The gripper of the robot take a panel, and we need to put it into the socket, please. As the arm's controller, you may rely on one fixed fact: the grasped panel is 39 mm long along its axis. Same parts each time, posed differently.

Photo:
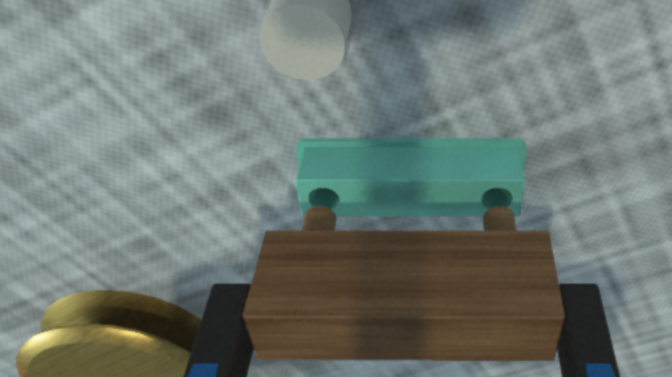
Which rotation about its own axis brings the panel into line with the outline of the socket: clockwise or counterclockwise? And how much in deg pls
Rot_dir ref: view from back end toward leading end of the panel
0.0°
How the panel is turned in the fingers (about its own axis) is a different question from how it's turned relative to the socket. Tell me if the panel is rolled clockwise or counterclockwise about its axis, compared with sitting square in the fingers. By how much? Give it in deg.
0.0°
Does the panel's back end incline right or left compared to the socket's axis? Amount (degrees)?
Left, 0.2°
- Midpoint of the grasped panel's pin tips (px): (409, 215)
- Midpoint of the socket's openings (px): (410, 199)
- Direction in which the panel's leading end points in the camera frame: [0.00, -0.68, 0.74]
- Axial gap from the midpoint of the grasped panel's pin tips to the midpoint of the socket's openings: 6 mm

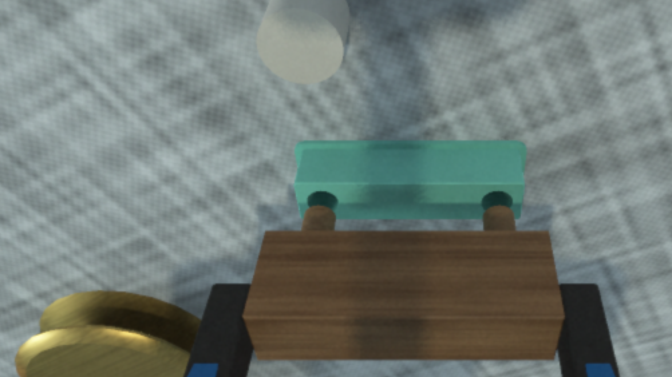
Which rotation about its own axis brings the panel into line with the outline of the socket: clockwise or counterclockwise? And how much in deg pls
0.0°
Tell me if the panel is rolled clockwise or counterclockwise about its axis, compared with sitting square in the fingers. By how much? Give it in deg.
0.0°
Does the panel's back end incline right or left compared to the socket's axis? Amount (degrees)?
0.0°
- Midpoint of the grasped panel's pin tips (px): (409, 215)
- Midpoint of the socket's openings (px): (409, 202)
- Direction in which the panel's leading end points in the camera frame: [0.00, -0.68, 0.73]
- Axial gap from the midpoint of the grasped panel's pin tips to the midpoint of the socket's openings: 5 mm

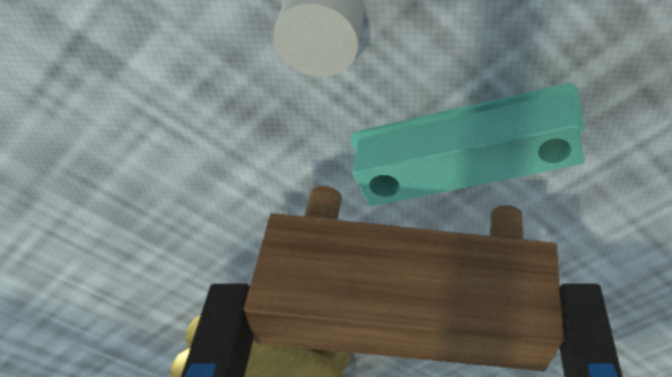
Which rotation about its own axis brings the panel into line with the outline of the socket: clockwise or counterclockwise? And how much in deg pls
Counterclockwise, 22.0°
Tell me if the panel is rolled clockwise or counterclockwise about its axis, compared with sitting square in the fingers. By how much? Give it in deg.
Clockwise, 5.0°
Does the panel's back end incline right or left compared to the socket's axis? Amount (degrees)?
Left, 3.1°
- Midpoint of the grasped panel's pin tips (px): (416, 203)
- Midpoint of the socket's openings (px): (467, 169)
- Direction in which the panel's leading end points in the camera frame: [0.07, -0.79, 0.61]
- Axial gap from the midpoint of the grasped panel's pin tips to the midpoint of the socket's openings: 11 mm

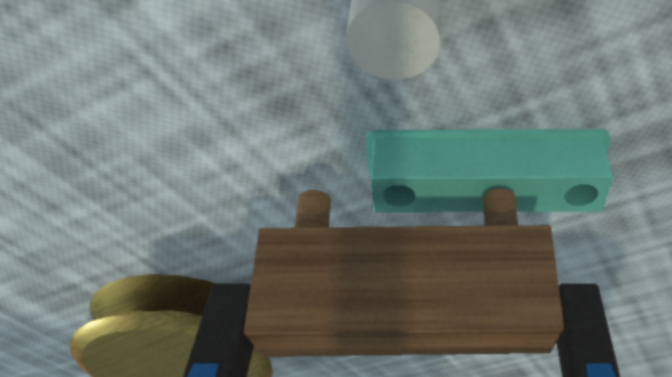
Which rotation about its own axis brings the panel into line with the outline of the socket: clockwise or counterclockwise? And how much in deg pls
0.0°
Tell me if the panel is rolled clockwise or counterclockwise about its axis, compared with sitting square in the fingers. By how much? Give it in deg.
Clockwise, 0.1°
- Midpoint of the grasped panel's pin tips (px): (406, 196)
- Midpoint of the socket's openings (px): (490, 195)
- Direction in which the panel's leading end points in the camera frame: [-0.01, -0.85, 0.52]
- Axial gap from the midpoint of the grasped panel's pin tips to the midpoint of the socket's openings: 1 mm

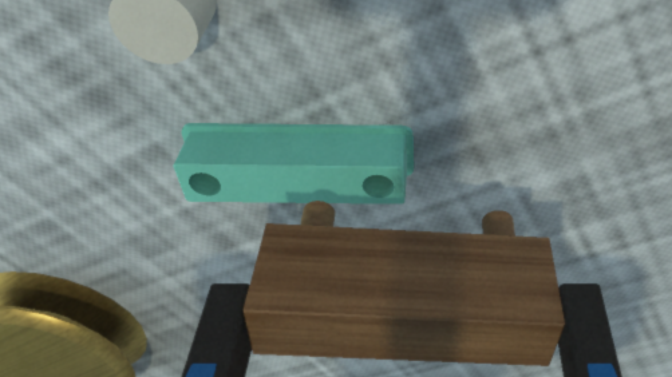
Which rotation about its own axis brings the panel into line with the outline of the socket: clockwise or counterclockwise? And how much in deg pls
Counterclockwise, 4.3°
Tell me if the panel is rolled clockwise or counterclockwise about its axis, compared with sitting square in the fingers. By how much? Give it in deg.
Clockwise, 4.3°
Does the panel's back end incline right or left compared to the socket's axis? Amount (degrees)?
Right, 0.9°
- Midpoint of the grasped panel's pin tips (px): (409, 215)
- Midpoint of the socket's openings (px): (291, 185)
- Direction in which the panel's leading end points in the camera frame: [0.00, -0.68, 0.73]
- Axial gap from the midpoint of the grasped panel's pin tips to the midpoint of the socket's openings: 8 mm

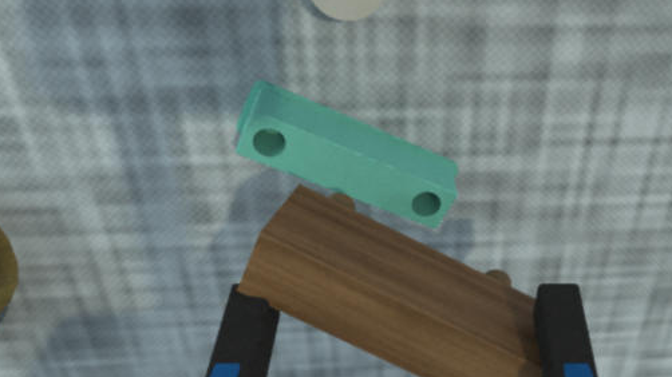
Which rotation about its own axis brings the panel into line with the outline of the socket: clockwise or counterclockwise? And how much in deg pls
Clockwise, 3.4°
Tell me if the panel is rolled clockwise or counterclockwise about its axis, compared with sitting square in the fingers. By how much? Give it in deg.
Clockwise, 25.3°
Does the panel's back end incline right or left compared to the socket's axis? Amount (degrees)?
Left, 13.5°
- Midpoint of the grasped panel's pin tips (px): (419, 243)
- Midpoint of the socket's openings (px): (351, 174)
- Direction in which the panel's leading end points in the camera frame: [0.14, -0.41, 0.90]
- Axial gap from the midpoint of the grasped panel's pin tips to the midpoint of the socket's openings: 14 mm

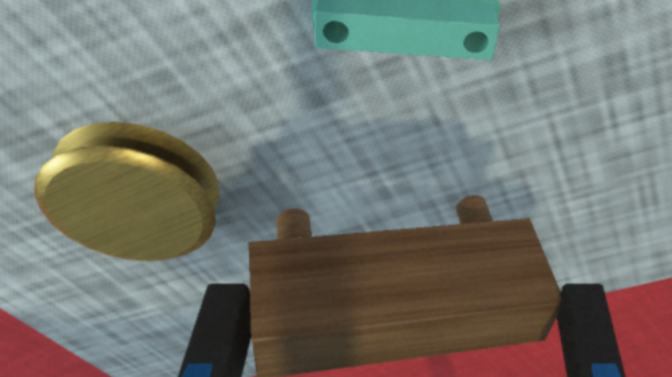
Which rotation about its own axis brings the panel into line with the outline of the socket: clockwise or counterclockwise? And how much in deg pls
Counterclockwise, 1.1°
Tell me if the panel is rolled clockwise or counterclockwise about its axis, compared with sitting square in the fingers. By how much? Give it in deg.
Clockwise, 7.8°
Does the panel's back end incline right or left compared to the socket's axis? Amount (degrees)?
Right, 9.9°
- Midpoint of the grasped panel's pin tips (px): (384, 210)
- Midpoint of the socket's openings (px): (406, 37)
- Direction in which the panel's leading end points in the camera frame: [-0.22, -0.72, 0.66]
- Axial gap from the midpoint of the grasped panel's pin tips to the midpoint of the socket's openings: 74 mm

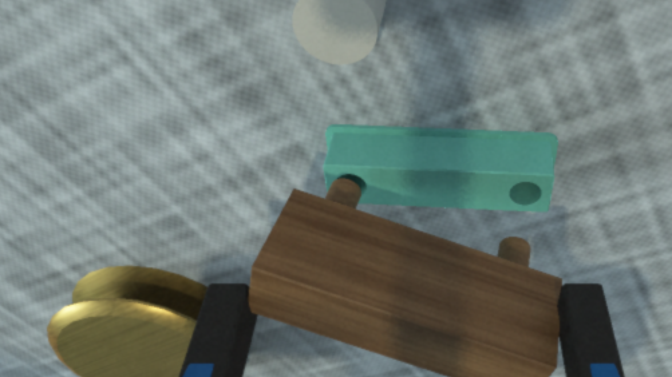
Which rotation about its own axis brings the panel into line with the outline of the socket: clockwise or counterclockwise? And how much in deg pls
Counterclockwise, 15.2°
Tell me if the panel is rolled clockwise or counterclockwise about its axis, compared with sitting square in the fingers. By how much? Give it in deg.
Clockwise, 15.2°
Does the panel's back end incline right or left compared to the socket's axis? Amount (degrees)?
Left, 7.6°
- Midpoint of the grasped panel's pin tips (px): (431, 217)
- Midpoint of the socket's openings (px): (437, 189)
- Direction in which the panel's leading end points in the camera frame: [0.20, -0.66, 0.72]
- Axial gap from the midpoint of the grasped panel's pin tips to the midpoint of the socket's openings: 8 mm
